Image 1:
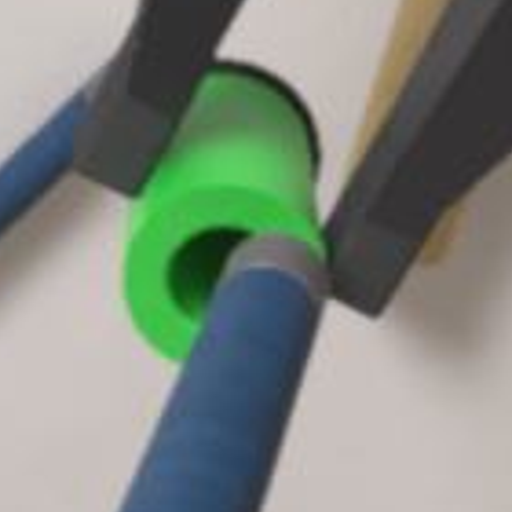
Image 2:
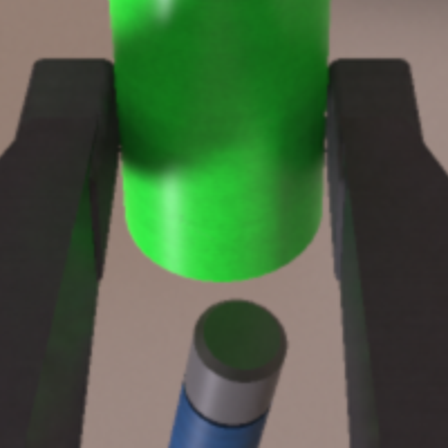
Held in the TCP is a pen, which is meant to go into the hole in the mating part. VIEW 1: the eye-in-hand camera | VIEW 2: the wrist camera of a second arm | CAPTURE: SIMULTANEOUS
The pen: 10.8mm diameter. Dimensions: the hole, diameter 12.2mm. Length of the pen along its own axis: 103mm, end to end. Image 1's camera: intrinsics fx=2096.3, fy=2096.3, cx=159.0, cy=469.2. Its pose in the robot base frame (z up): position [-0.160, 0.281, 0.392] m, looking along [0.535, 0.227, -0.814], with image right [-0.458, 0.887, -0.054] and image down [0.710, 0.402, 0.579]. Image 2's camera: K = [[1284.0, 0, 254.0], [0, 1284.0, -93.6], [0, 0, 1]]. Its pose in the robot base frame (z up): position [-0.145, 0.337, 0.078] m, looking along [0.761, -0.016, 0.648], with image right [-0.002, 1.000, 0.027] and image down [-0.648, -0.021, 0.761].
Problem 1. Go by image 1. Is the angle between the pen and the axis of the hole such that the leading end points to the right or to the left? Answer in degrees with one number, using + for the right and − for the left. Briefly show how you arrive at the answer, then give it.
Leading end at x=278, y=278
30 mm back along its center line: x=231, y=405
If it were straight, that would be at x=290, y=409
The difference has a component of 59.1 px to the left
At about 11.31 px/mm, that's 59.1 / 11.31 = 5.2 mm
Its back end leans asin(5.2 / 30) = 10° that way, so its leading end points to the right
Answer: 10
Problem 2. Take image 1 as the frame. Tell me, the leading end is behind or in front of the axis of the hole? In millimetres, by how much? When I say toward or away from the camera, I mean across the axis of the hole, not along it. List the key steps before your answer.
Image 1: leading end at x=278, y=278, hole at x=224, y=282
Image 2: leading end at x=241, y=334, hole at x=224, y=204
Let g be the gap along the axis, d the offset away from image 1's camera, and s the offset to the right in image 1
s ≈ 5.7 mm
In image 1 it looks -0.2 mm out along the axis: 0.39 g + 0.92 d - 0.03 s = -0.2
In image 2 it looks 14.3 mm out along the axis: 0.7 g - 0.59 d + 0.4 s = 14.3
Solving: g = 12.6 mm, d = -5.4 mm
Answer: 5.4 mm in front
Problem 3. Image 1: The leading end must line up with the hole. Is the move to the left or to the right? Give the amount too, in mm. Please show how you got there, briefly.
Leading end at x=278, y=278, hole at x=224, y=282
Gap along the axis ≈ 12.7 mm
Pushed straight in, it lands at x=274, y=232
Its miss has a component of 52.9 px to the right
Scale that way ≈ 9.35 px/mm
Offset = 52.9 / 9.35 = 5.7 mm
Answer: 5.7 mm left
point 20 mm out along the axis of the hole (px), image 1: x=227, y=360
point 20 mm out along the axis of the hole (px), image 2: x=226, y=323
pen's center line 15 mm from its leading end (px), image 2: x=223, y=408
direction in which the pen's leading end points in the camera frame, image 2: [0.16, -0.79, -0.60]
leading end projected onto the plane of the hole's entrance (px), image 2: x=241, y=256
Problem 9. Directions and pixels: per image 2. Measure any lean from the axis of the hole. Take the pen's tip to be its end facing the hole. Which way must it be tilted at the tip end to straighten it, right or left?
left
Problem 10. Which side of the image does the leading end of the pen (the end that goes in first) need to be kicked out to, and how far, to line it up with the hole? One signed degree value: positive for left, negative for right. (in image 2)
9°
